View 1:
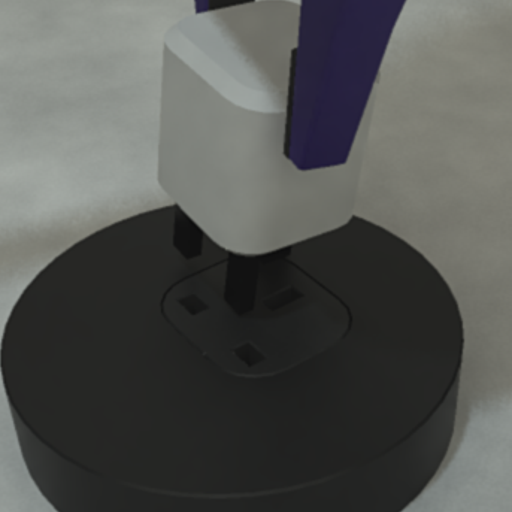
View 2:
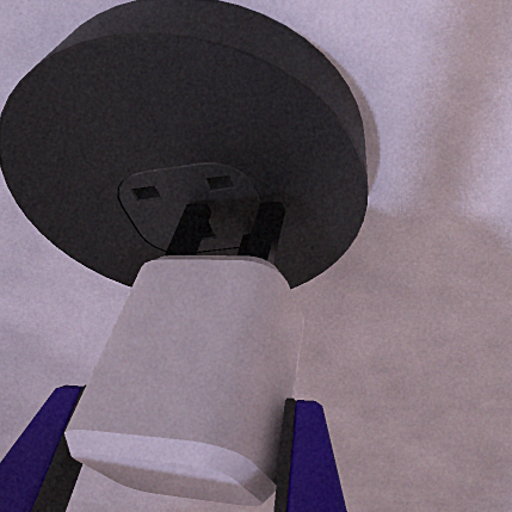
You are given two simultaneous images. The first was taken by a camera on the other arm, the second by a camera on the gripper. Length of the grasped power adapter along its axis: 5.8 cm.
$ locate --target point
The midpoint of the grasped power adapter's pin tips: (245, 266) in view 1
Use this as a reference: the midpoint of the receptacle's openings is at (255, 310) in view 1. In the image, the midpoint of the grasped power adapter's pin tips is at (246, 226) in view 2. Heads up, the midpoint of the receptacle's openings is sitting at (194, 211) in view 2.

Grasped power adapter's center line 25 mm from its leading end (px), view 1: (256, 178)
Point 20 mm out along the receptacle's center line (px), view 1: (251, 237)
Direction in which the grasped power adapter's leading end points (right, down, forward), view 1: [-0.11, 0.73, 0.68]
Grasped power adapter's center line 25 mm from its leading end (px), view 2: (220, 312)
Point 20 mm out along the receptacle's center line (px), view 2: (173, 273)
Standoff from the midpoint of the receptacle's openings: 1.3 mm
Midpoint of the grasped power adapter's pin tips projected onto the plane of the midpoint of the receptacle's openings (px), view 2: (246, 222)
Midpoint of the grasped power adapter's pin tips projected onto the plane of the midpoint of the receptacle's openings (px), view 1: (246, 270)
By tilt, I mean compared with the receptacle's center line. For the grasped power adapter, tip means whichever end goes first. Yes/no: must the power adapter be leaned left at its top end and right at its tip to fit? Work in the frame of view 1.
yes
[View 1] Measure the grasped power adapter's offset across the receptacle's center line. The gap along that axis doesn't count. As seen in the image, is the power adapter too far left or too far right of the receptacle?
Too far left
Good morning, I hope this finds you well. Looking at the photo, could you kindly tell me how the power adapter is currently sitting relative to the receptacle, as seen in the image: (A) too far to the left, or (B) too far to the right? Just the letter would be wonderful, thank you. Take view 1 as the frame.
A
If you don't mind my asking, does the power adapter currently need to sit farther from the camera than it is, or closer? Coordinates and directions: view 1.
closer
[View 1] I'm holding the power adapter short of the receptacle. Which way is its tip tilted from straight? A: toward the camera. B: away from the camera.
B
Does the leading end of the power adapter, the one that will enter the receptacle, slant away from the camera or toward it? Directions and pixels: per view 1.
away
